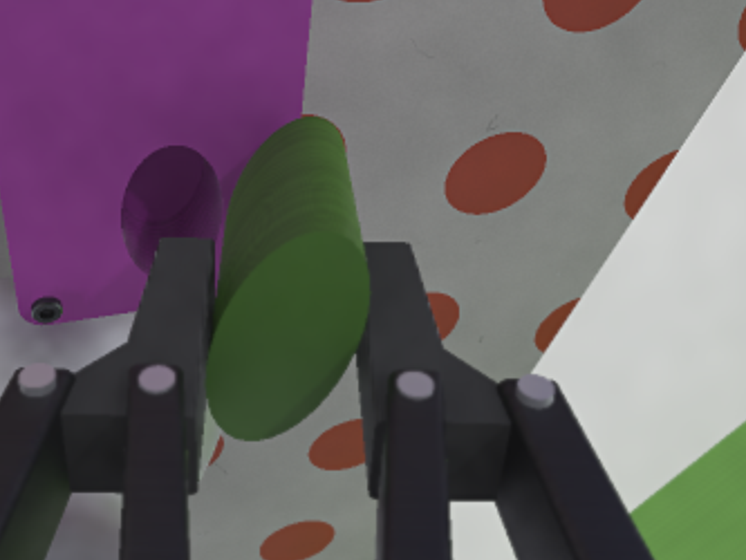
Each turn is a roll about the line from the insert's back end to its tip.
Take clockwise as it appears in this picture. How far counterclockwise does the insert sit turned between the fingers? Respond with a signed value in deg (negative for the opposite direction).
-24

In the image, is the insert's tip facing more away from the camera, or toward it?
Away
